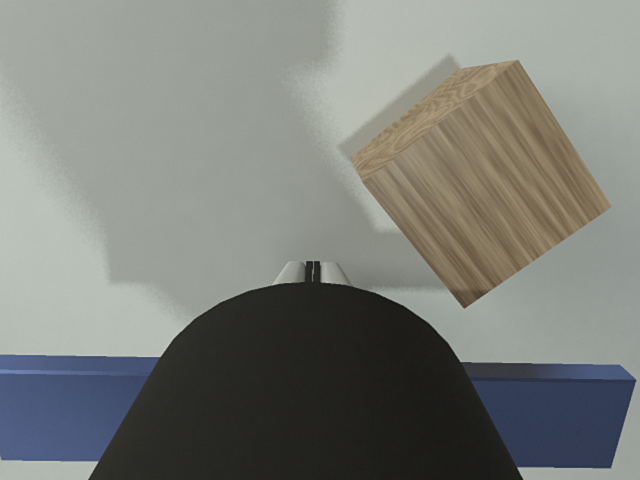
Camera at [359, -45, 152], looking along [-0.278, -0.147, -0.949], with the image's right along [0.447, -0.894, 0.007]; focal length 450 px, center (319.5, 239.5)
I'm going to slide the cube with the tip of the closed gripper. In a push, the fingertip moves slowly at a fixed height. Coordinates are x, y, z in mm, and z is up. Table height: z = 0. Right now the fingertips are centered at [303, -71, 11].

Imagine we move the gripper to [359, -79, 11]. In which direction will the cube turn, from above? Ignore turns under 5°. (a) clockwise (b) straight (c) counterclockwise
a
